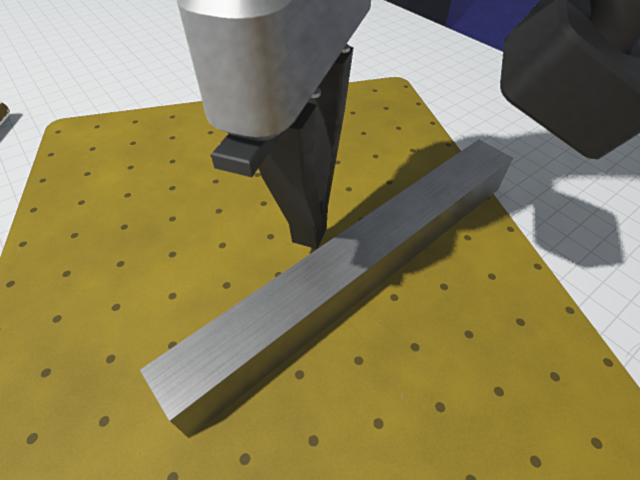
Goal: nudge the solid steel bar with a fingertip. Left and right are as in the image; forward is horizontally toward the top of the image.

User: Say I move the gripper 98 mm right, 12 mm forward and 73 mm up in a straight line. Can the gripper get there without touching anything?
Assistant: No.
